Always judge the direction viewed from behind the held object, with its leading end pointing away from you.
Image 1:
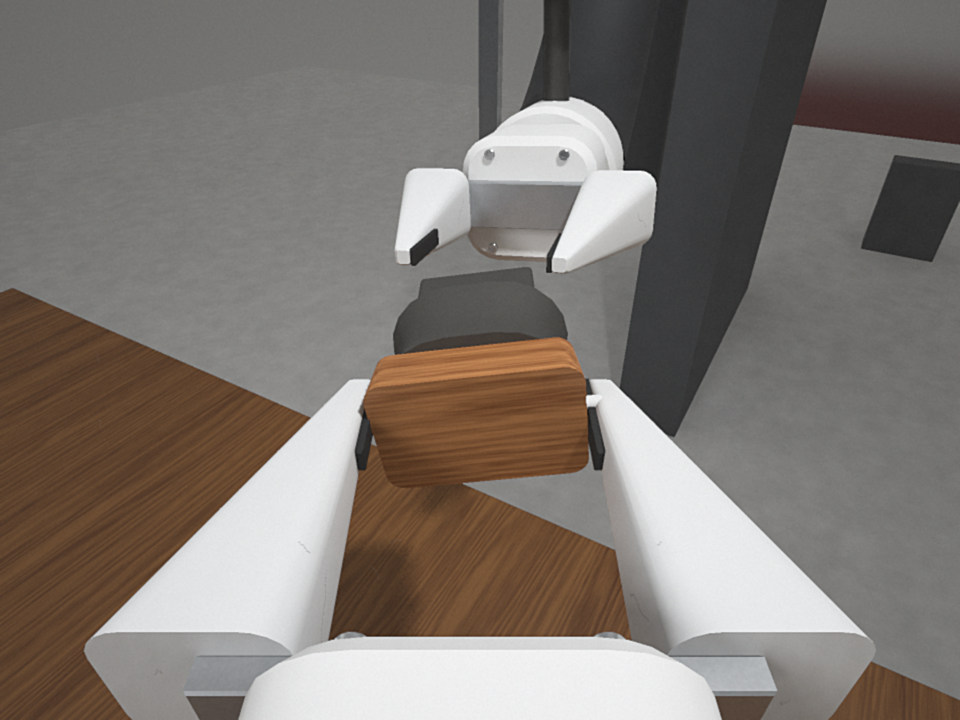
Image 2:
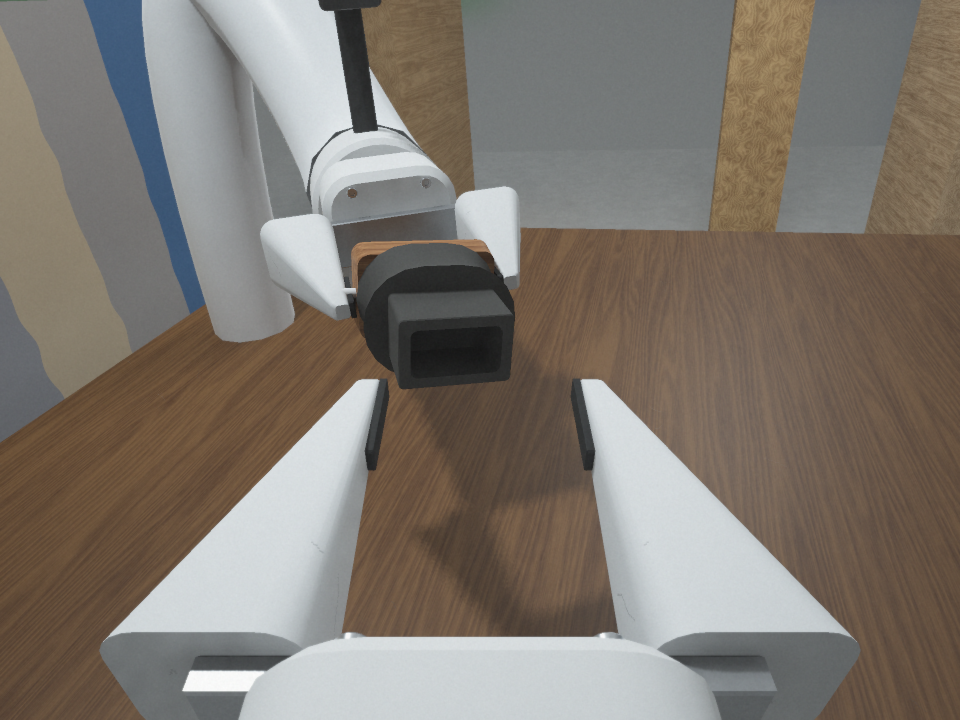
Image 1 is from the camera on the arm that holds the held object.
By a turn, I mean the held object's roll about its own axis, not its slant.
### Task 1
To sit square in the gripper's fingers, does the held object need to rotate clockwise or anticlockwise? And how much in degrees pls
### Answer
Clockwise, 7.6°
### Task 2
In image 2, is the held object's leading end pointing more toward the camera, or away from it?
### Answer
Toward
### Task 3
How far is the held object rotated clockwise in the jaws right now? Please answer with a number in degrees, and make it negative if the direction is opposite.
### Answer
-7.6
